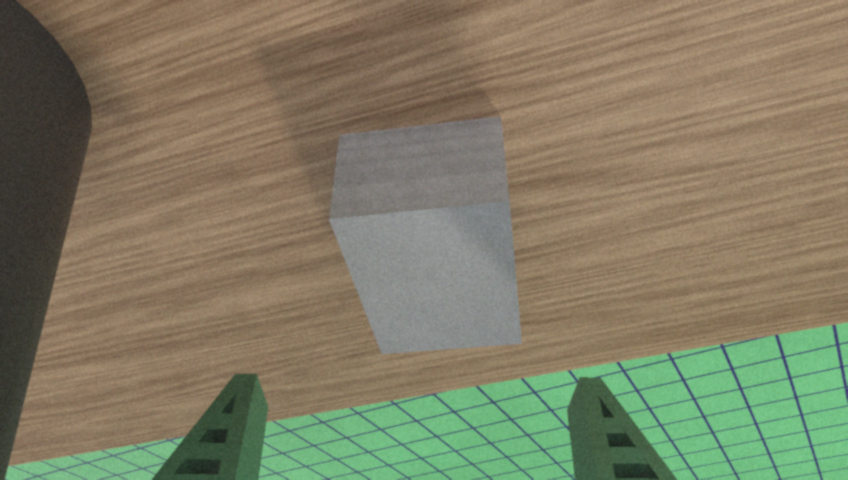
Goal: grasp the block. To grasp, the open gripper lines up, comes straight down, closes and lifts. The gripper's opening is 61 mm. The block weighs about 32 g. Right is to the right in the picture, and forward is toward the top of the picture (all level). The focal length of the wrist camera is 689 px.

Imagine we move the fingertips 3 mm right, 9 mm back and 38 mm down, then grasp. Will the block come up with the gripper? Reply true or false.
true

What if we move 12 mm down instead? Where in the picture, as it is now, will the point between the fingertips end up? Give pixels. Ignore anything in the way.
(418, 340)

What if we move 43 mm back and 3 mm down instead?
(419, 464)

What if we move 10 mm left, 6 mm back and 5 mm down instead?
(372, 384)
